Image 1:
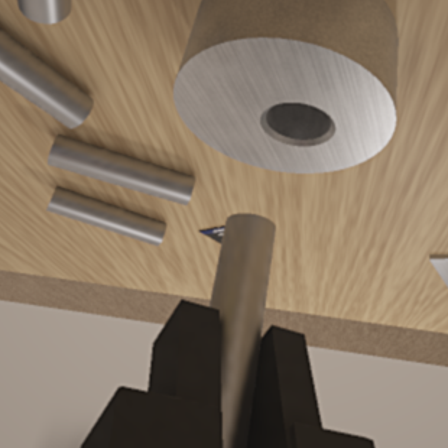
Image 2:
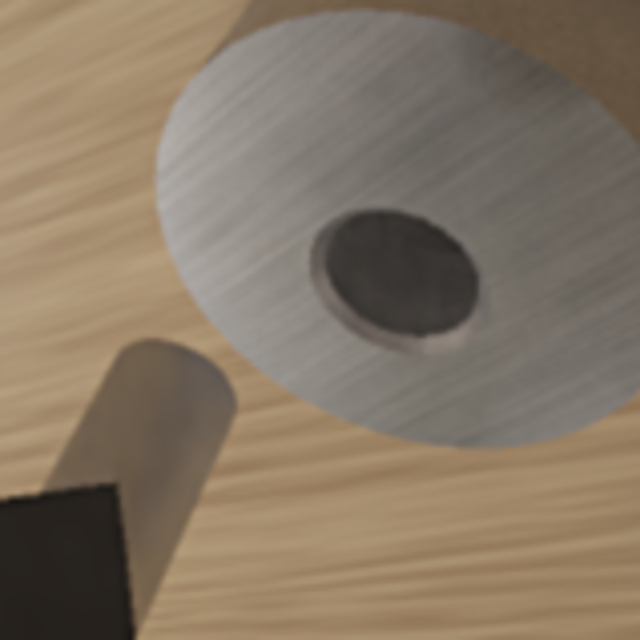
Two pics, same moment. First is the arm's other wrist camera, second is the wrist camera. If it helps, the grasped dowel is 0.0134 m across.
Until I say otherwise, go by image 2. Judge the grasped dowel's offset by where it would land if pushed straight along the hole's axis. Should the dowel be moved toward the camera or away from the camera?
toward the camera

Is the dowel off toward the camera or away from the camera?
away from the camera

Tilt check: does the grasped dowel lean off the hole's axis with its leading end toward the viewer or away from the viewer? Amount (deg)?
Away, 1°

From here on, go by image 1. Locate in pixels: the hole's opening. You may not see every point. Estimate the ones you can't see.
(297, 125)

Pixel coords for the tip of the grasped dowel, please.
(250, 225)

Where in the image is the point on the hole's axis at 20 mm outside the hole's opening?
(287, 193)

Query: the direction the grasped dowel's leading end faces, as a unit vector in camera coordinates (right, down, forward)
[0.12, -0.83, 0.55]

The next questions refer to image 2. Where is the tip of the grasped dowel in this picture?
(173, 390)

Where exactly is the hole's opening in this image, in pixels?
(397, 283)

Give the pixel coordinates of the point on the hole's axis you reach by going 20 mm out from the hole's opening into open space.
(340, 409)

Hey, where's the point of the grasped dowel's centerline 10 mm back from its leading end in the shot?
(136, 463)

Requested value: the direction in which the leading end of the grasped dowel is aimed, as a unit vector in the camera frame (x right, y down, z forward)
[0.35, -0.54, 0.76]

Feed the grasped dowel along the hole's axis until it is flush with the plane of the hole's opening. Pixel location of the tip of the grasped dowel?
(258, 245)

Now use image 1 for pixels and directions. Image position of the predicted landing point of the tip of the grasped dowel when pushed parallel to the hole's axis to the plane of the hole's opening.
(265, 148)

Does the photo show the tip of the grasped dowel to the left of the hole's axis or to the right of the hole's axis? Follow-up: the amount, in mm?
Left, 7.6 mm

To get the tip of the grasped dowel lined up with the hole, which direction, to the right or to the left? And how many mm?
Right, 7.6 mm
